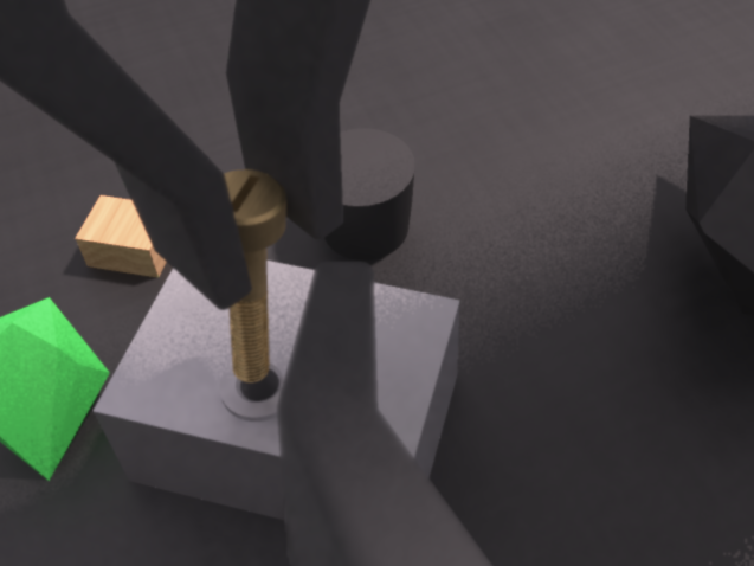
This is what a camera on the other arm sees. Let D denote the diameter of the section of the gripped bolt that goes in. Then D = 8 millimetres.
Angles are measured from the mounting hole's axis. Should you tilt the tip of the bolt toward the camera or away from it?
away

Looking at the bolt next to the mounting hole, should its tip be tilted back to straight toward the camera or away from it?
Its tip should be tilted back away from the camera.

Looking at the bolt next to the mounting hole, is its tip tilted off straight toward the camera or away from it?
Its tip is tilted off toward the camera.

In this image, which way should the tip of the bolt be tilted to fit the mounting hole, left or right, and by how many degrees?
Right, 7 degrees

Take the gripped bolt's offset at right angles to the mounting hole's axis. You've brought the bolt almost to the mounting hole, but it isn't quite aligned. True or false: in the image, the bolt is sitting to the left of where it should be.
True

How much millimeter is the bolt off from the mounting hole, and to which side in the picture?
0.9 mm to the left

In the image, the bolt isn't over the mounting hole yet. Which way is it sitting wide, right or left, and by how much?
Left, 0.9 mm
